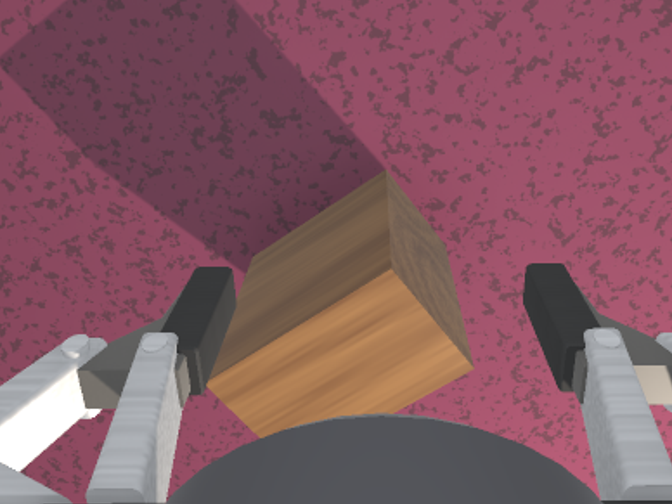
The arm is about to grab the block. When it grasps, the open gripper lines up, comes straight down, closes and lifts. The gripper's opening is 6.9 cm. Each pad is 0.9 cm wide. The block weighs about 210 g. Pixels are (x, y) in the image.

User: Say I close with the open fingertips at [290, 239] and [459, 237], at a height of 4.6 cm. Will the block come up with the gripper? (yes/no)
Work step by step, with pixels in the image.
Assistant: Way in: clear.
The fingers overlap it by 3.4 cm from their tips.
They meet a corner or a slope.
That's too steep for friction to hold.
Answer: no
